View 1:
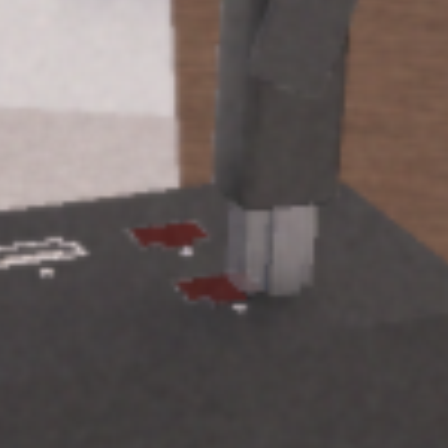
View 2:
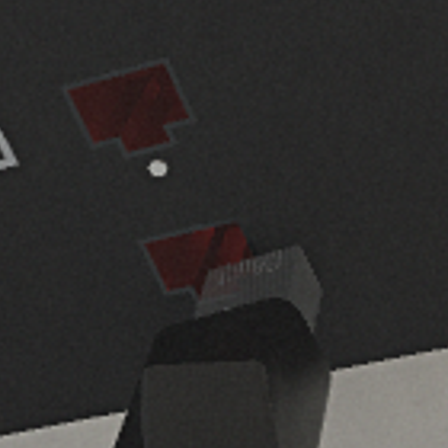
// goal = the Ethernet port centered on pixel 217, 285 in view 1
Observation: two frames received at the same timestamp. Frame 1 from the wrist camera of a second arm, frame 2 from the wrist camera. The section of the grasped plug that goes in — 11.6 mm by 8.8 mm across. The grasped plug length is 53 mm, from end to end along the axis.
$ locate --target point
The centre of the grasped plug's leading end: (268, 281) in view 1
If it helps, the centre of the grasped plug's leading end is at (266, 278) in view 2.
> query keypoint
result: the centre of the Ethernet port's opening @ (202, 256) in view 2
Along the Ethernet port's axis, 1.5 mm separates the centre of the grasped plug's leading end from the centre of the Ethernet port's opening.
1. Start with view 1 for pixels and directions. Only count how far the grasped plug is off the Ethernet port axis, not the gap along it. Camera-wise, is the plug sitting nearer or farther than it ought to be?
nearer
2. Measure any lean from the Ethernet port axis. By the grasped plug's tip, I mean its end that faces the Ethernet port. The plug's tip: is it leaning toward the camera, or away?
toward
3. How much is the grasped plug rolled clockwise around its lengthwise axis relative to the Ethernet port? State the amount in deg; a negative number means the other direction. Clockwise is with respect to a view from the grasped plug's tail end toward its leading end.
-2
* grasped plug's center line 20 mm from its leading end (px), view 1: (275, 162)
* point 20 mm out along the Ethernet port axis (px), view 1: (220, 168)
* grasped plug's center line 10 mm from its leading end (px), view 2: (251, 330)
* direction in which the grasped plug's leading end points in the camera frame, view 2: [0.13, -0.47, 0.87]
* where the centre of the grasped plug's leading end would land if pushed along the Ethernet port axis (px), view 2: (268, 271)
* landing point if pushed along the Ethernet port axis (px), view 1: (267, 290)
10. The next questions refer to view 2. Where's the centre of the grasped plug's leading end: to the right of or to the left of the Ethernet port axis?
right
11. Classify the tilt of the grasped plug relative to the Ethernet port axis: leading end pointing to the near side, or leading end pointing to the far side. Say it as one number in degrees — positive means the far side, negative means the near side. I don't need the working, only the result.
2
